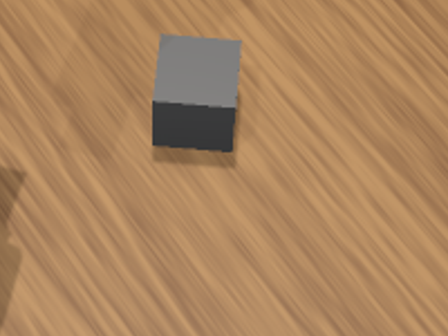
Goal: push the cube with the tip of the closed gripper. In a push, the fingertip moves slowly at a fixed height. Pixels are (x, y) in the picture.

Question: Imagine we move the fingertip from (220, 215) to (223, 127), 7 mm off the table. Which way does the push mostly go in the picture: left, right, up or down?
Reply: up

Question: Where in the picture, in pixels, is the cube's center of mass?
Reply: (196, 93)

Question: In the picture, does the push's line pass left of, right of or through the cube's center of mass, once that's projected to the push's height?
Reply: Right of it

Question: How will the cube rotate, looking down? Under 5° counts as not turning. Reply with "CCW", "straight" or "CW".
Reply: CCW
